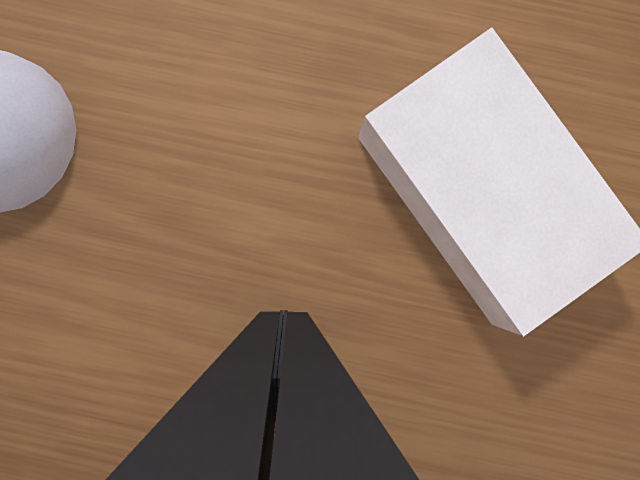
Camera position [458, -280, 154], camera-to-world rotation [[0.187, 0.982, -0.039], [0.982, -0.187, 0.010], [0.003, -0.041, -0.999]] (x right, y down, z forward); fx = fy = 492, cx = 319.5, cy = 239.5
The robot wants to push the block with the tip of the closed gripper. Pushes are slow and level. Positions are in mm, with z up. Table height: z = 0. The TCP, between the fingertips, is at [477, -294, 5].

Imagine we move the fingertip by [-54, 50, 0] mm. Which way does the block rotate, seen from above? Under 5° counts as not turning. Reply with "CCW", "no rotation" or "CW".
CW
